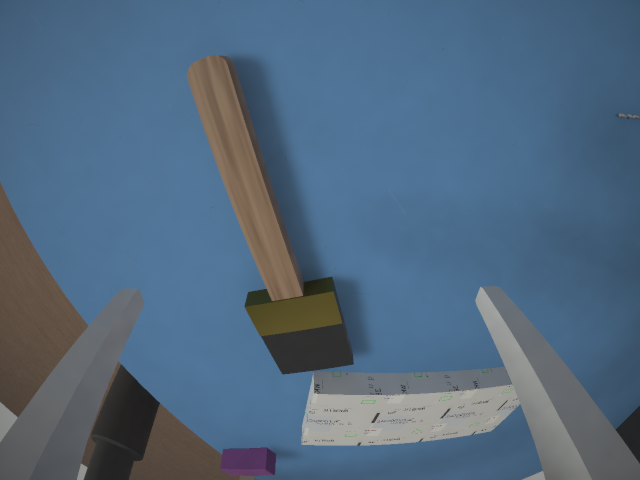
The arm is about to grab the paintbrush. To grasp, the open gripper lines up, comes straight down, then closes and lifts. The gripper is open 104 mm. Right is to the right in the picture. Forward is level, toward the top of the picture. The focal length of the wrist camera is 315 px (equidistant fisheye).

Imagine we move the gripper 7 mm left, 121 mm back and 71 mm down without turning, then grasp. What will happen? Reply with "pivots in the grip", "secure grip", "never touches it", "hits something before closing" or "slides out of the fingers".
secure grip

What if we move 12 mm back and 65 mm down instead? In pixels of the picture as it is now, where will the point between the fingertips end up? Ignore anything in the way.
(310, 225)

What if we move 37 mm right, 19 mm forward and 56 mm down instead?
(398, 168)

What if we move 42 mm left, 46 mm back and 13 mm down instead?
(212, 358)

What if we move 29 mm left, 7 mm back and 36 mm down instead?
(237, 251)

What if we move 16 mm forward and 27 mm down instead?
(308, 205)

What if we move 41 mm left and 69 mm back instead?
(220, 408)

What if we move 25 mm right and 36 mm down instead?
(376, 233)

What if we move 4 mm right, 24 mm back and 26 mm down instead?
(321, 301)
